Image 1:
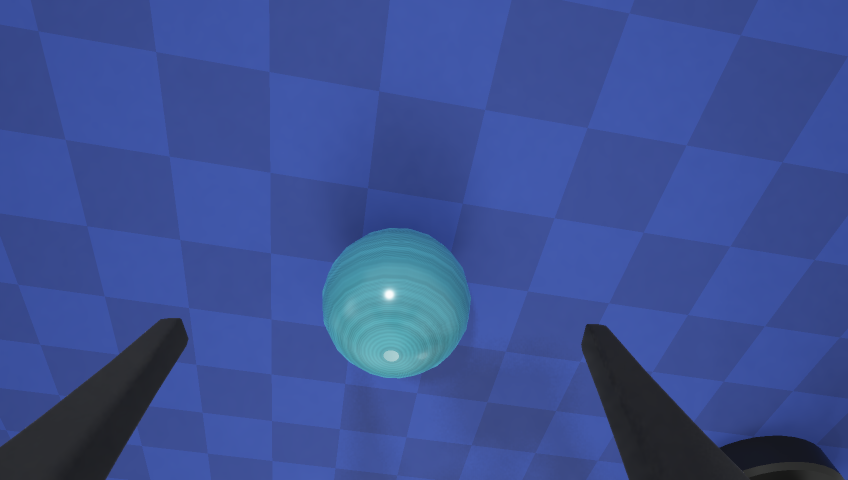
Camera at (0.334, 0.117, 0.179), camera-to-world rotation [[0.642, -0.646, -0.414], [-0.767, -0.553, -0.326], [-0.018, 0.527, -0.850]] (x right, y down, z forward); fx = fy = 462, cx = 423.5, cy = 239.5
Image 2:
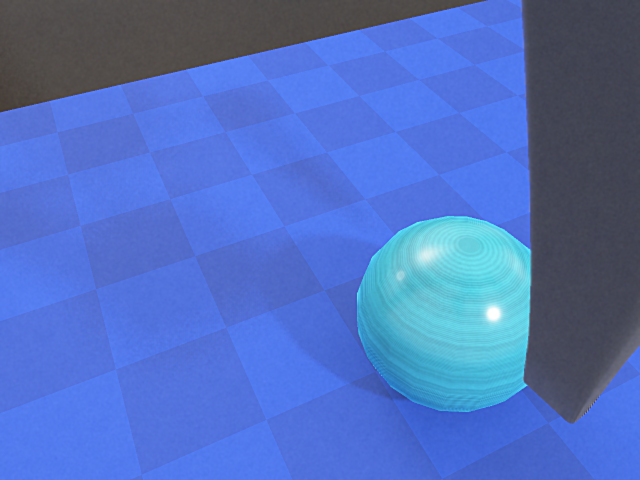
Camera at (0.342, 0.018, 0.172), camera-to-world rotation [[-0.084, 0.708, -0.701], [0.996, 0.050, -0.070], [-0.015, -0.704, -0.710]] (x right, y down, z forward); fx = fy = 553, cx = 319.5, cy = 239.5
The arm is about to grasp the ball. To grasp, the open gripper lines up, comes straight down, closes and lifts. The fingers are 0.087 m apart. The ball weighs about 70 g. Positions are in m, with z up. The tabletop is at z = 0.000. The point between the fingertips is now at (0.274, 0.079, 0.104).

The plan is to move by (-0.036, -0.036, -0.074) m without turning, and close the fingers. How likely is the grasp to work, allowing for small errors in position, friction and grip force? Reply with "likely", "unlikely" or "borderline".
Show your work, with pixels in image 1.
Open fingertips: (310, 297) and (521, 300)
Their height above the table: 0.031 m
Way in: clear.
The fingers overlap it by 0.030 m from their tips.
Width at the pads: 0.059 m
Once gripped, the pads press on it about 5° from head-on.
Weight: about 70 g
Center of mass: (396, 301), 0.002 m horizontally from the middle of where it's gripped
The pads can hold that.
Answer: likely

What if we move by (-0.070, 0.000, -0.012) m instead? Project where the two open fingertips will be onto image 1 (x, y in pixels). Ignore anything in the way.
(103, 433) and (389, 438)

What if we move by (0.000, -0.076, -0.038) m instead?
(443, 362) and (699, 366)

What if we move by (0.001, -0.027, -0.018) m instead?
(309, 328) and (633, 333)
